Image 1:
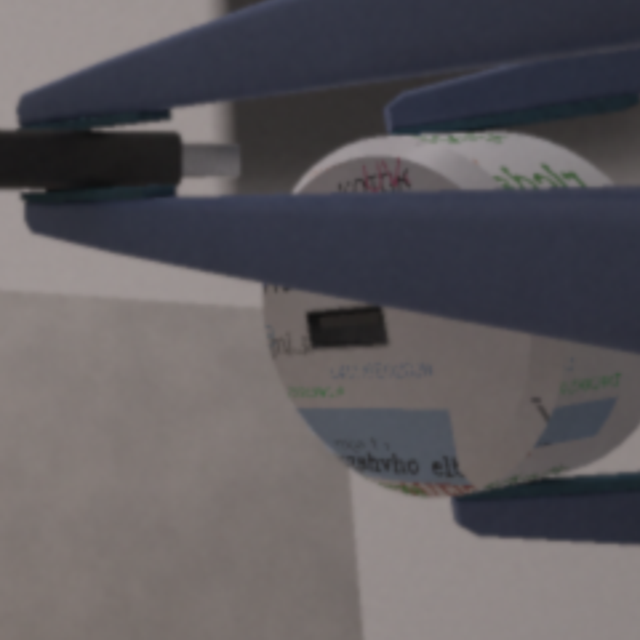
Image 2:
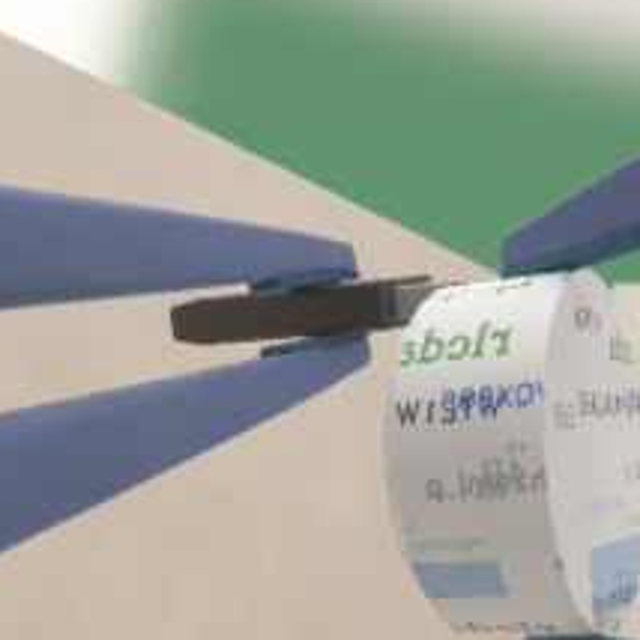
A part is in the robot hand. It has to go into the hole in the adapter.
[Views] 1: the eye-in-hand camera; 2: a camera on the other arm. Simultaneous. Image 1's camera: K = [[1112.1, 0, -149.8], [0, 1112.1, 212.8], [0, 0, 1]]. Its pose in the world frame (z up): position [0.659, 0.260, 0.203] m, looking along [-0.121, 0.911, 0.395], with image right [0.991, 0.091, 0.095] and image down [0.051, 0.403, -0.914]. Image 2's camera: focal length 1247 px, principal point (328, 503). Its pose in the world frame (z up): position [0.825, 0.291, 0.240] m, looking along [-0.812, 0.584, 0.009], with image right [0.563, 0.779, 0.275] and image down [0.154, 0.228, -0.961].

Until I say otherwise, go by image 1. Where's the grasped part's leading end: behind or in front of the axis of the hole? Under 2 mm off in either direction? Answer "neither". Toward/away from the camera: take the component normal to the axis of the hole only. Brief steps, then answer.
Image 1: leading end at (211, 161), hole at (345, 327)
Image 2: leading end at (489, 293), hole at (466, 469)
Let g be the gap along the axis, d the offset away from image 1's camera, and s the offset downward in image 1
s ≈ -23.3 mm
In image 1 it looks 13.0 mm out along the axis: 0.7 g + 0.71 d + 0.08 s = 13.0
In image 2 it looks -4.8 mm out along the axis: 0.93 g - 0.37 d - 0.03 s = -4.8
Solving: g = 1.7 mm, d = 19.2 mm
Final answer: Behind

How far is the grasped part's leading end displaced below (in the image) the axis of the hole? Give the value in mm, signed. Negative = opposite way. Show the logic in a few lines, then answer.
Leading end at (211, 161), hole at (345, 327)
Gap along the axis ≈ 1.7 mm
Pushed straight in, it lands at (221, 161)
Its miss has a component of 175.5 px toward the top of the picture
Scale that way ≈ 7.55 px/mm
Offset = 175.5 / 7.55 = 23.2 mm
Final answer: -23.2

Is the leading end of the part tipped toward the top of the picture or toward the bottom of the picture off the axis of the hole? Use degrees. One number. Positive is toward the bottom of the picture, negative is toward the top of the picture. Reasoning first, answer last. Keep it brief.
Leading end at (211, 161)
30 mm back along its center line: (26, 161)
If it were straight, that would be at (26, 170)
The difference has a component of 9.3 px toward the top of the picture
At about 7.63 px/mm, that's 9.3 / 7.63 = 1.2 mm
Its back end leans asin(1.2 / 30) = 2° that way, so its leading end points toward the bottom of the picture
Final answer: 2

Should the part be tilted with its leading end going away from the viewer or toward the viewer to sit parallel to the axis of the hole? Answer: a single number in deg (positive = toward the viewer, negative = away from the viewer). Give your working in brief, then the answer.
Leading end at (211, 161)
30 mm back along its center line: (26, 161)
If it were straight, that would be at (26, 170)
The difference has a component of 0.7 px toward the viewer
At about 4.05 px/mm, that's 0.7 / 4.05 = 0.2 mm
Its back end leans asin(0.2 / 30) = 0° that way
Final answer: 0

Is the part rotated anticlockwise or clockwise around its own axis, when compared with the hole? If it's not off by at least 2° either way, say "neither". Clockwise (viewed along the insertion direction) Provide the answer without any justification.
Clockwise
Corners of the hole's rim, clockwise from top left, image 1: (305, 311), (382, 304), (388, 345), (311, 349)
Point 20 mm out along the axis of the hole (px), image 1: (216, 344)
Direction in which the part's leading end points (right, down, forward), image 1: [0.93, -0.02, 0.38]
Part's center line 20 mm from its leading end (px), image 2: (361, 305)
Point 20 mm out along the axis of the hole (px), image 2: (329, 478)
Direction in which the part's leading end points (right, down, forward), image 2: [0.89, -0.01, -0.46]
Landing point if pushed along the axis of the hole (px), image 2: (500, 292)

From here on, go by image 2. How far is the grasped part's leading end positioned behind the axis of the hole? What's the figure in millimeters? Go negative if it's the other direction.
19.3

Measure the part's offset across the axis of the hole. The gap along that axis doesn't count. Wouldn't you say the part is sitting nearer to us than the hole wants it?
No

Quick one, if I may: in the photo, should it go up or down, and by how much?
Down, 23.3 mm

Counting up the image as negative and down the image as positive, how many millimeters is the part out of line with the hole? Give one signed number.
-23.3 mm
